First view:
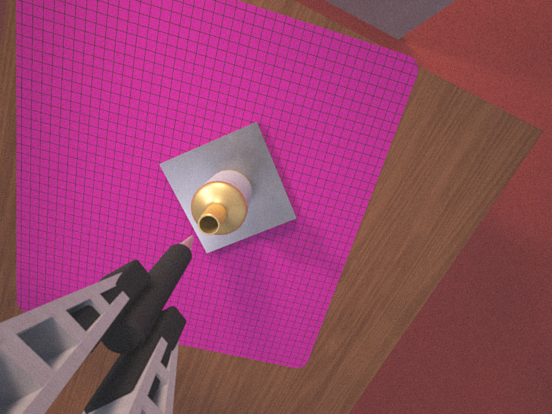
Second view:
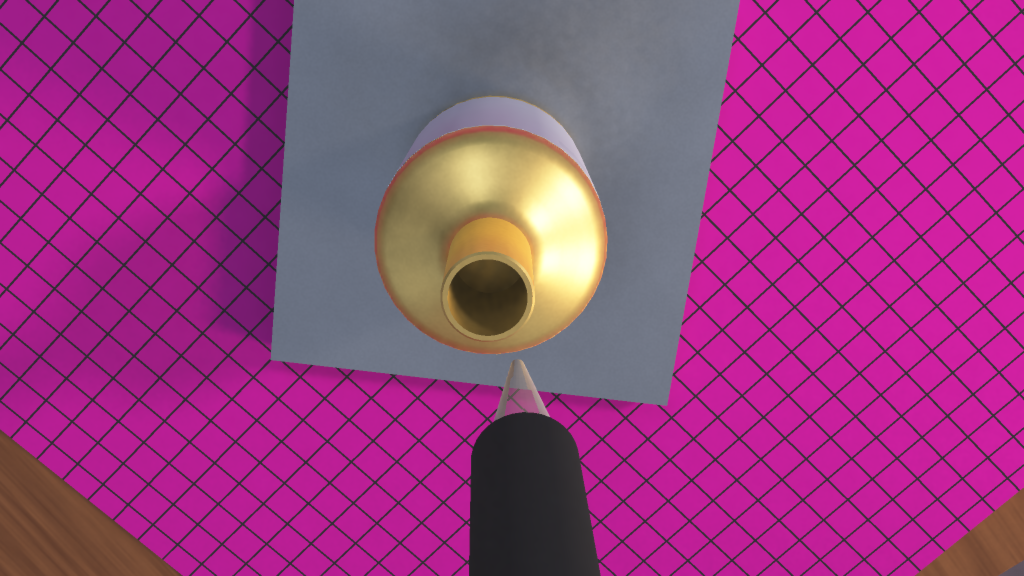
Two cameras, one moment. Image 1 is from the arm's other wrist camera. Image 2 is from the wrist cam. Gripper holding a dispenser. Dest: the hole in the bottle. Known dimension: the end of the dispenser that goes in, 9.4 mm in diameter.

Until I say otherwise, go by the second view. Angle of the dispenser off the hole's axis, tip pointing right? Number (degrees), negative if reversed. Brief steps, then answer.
Tip at (517, 365)
30 mm back along its center line: (526, 474)
If it were straight, that would be at (520, 458)
The difference has a component of 6.4 px right
At about 8.87 px/mm, that's 6.4 / 8.87 = 0.7 mm
Its rear end leans asin(0.7 / 30) = 1° that way, so its tip points left
=> -1
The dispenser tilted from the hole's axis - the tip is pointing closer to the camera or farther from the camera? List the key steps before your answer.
Tip at (517, 365)
30 mm back along its center line: (526, 474)
If it were straight, that would be at (520, 458)
The difference has a component of 16.1 px farther from the camera
At about 8.1 px/mm, that's 16.1 / 8.1 = 2.0 mm
Its rear end leans asin(2.0 / 30) = 4° that way, so its tip points closer to the camera
=> closer
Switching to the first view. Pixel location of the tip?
(192, 236)
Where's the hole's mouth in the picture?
(208, 224)
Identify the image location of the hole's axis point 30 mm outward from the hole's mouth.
(197, 242)
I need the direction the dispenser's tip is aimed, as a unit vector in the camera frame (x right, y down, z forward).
[-0.06, -0.23, 0.97]
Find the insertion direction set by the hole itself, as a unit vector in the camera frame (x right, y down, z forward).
[-0.01, -0.29, 0.96]
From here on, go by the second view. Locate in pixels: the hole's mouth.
(487, 298)
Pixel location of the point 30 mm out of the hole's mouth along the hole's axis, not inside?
(483, 358)
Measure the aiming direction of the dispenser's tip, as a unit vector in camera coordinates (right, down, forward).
[-0.03, -0.34, 0.94]
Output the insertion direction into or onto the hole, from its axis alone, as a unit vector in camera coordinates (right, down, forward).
[-0.01, -0.28, 0.96]
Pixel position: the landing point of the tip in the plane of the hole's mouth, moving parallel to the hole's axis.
(515, 299)
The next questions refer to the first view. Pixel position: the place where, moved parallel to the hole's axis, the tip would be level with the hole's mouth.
(205, 219)
